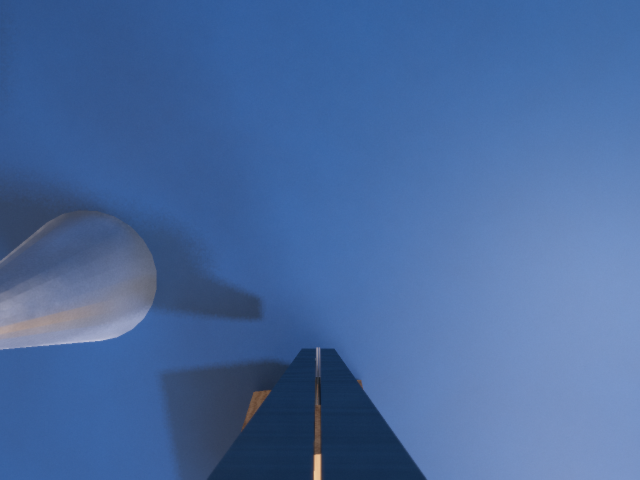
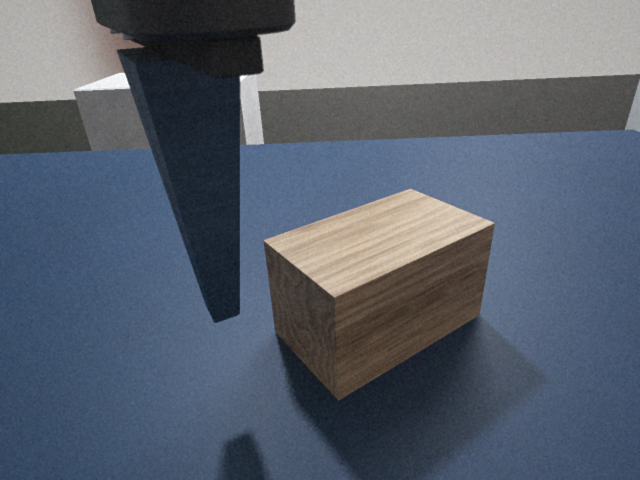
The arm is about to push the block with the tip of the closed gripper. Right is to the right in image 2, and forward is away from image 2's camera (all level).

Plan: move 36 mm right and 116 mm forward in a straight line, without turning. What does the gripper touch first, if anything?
The block
